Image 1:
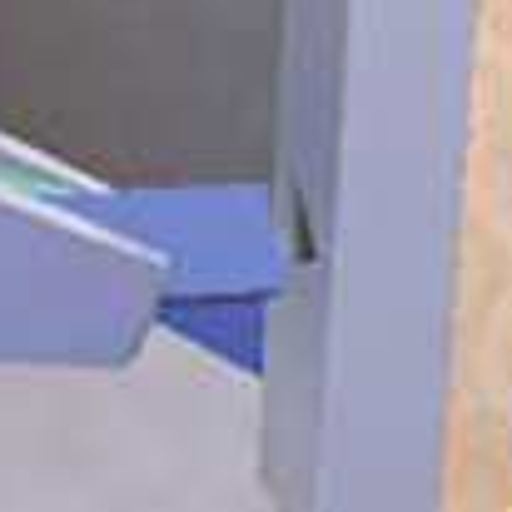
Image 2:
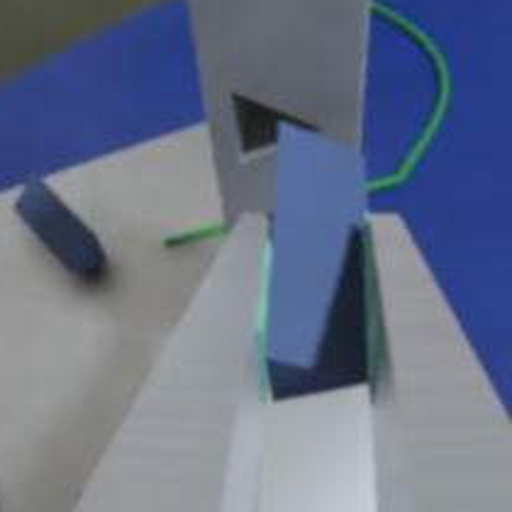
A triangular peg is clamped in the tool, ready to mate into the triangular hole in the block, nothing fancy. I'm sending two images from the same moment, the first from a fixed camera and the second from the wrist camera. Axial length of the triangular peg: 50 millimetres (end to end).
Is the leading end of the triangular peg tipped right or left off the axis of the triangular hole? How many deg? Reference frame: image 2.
0°
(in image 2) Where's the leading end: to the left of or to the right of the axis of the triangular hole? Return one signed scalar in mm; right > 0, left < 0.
9.7
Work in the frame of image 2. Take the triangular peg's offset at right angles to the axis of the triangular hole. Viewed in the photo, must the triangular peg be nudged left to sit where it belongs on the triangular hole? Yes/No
Yes
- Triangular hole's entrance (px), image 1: x=294, y=225
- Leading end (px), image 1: x=270, y=258
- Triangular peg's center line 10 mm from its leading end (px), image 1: x=207, y=261
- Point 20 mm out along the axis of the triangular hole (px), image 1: x=170, y=232
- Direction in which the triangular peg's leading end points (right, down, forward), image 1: [0.98, -0.04, 0.19]
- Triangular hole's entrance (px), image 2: x=265, y=129
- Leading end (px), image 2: x=309, y=155
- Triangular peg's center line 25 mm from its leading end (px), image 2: x=306, y=255
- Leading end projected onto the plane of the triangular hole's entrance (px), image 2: x=310, y=132
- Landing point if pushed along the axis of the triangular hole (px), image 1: x=312, y=256
